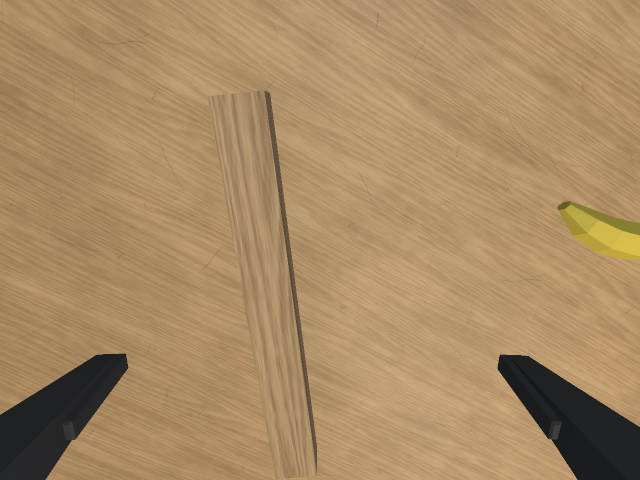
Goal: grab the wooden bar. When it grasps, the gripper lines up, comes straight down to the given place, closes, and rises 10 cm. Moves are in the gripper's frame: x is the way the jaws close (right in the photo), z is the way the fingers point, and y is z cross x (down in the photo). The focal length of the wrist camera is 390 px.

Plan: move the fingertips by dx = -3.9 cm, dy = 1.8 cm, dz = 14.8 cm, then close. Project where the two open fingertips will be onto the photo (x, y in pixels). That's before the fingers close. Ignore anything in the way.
[173, 249] and [334, 250]

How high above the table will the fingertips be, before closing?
1.6 cm

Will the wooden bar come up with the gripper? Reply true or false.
true

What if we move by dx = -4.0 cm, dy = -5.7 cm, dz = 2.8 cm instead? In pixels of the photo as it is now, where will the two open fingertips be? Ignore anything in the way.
[14, 145] and [358, 149]

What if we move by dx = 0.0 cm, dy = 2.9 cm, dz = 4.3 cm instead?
[185, 358] and [440, 359]

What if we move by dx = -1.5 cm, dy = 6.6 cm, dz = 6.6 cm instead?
[175, 395] and [388, 396]

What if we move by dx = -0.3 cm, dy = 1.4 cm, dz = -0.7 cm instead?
[112, 419] and [490, 419]

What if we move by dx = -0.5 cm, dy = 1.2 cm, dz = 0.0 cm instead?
[115, 395] and [474, 395]

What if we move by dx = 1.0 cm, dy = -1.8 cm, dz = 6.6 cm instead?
[216, 234] and [459, 236]

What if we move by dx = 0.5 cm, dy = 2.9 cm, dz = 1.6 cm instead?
[175, 406] and [480, 406]
